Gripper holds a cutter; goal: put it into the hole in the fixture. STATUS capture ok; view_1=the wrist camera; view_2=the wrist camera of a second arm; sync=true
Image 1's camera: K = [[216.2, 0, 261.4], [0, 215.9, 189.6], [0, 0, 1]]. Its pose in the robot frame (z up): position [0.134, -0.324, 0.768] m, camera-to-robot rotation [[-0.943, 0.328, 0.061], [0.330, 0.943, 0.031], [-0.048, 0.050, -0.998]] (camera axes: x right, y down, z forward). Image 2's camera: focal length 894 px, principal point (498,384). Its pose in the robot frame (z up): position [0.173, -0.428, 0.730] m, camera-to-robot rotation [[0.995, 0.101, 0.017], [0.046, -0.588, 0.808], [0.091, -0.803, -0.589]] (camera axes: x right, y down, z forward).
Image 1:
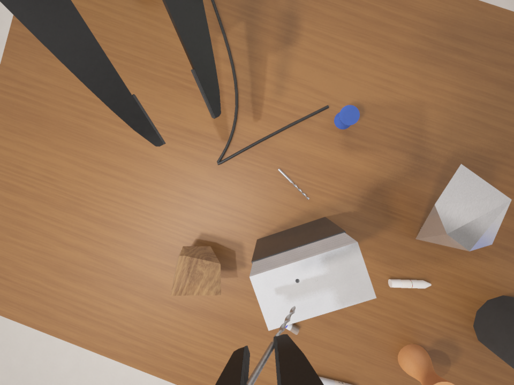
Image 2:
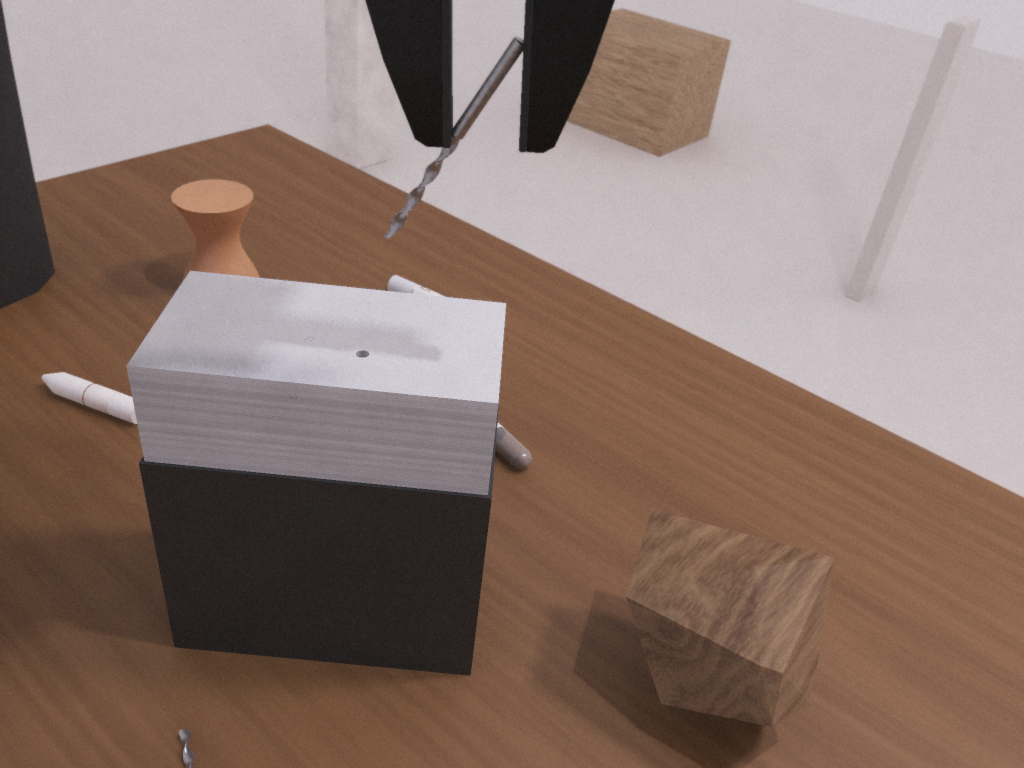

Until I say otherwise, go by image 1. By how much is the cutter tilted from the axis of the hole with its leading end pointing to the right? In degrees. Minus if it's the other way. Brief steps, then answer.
Leading end at (294,307)
50 mm back along its center line: (252,379)
If it were straight, that would be at (307,380)
The difference has a component of 56.1 px to the left
At about 2.33 px/mm, that's 56.1 / 2.33 = 24.1 mm
Its back end leans asin(24.1 / 50) = 29° that way, so its leading end points to the right
Final answer: 29
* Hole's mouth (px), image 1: (297,280)
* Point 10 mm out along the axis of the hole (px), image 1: (299,287)
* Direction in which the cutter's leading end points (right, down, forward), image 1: [0.50, -0.18, 0.84]
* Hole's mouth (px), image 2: (362,353)
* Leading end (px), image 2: (388,236)
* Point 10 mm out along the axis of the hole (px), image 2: (362,320)
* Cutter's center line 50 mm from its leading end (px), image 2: (510,56)
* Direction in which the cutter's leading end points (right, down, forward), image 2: [-0.56, 0.64, 0.53]
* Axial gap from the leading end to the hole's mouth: 34.1 mm
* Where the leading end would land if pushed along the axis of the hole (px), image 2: (385,357)
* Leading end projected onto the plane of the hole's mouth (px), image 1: (290,282)
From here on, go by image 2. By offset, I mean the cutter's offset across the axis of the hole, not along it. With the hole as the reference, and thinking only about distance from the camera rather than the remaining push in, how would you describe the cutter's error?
Closer to the camera than the target
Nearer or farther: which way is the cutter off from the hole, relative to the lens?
Nearer
